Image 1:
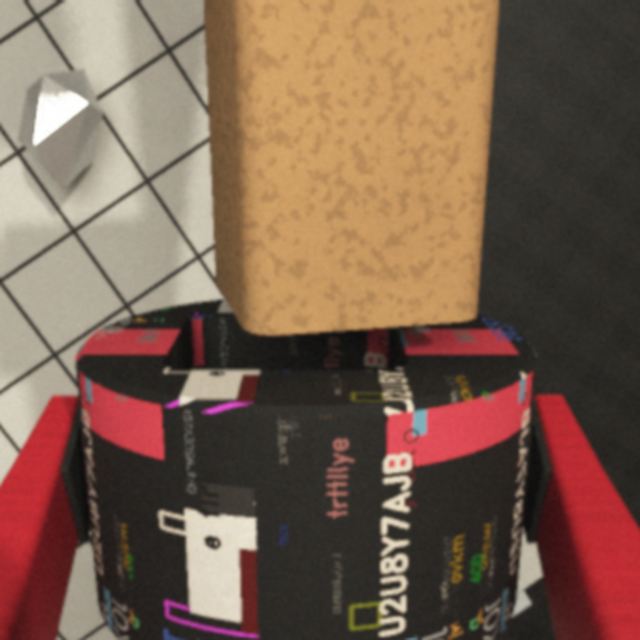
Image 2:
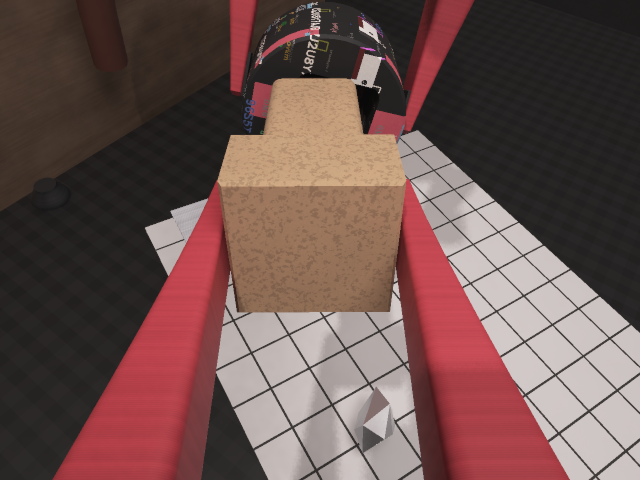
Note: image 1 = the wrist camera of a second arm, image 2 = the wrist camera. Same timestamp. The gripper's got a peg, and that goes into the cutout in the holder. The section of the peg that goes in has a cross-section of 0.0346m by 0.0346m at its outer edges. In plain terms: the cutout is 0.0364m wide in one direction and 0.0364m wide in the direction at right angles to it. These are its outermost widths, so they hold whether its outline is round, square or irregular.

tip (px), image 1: (338, 296)
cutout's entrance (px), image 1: (288, 339)
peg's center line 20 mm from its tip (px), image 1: (339, 163)
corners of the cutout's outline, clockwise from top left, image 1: (188, 314), (393, 314), (412, 370), (157, 370)
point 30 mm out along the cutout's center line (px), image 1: (286, 142)
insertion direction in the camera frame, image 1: [0.00, 0.93, 0.36]
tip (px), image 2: (314, 118)
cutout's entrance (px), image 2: (330, 118)
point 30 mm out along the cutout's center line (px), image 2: (331, 155)
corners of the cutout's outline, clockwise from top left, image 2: (299, 70), (382, 90), (358, 161), (282, 144)
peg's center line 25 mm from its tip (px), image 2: (313, 146)
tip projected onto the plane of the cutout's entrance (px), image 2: (314, 110)
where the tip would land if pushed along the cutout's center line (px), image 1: (338, 343)
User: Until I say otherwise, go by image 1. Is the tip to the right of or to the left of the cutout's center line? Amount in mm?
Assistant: 7.9 mm right
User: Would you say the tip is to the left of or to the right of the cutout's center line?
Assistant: right
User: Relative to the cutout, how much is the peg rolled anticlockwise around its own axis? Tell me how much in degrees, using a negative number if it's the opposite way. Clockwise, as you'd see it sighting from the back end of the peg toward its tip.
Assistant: +13.8
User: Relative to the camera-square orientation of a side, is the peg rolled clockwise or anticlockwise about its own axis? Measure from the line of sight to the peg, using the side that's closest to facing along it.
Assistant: anticlockwise
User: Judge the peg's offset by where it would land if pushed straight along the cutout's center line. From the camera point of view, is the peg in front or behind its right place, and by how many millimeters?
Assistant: In front, 2.2 mm
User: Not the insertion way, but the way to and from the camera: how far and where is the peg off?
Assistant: 2.2 mm too close to the camera
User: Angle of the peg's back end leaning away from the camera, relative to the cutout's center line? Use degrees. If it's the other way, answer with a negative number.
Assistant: -3.4
